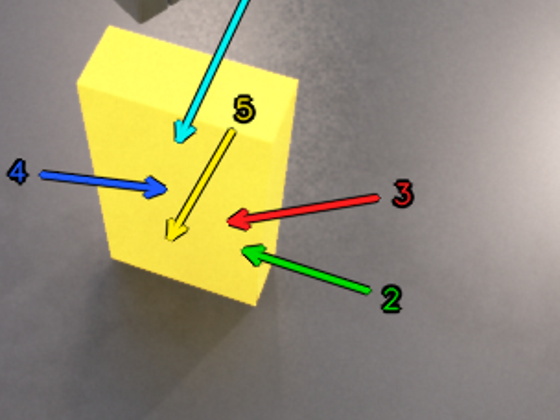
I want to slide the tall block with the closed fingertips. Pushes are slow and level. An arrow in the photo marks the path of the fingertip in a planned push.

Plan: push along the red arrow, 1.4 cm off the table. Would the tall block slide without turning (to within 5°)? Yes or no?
No
